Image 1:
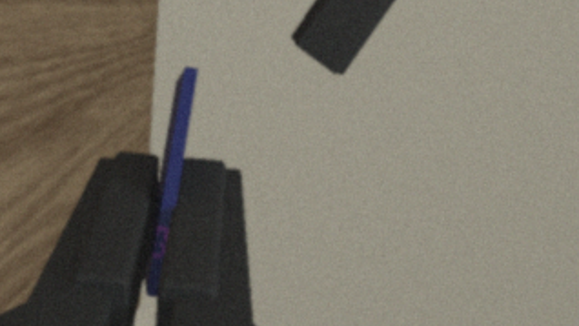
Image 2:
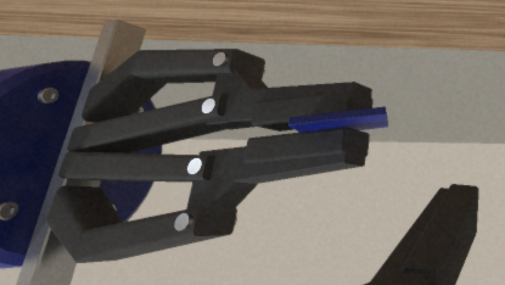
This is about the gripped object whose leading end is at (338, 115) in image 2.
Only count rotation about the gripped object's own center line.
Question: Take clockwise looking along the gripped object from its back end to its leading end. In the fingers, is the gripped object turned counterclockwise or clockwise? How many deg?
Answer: clockwise, 7°
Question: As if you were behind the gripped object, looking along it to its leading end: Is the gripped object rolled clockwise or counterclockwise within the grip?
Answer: clockwise
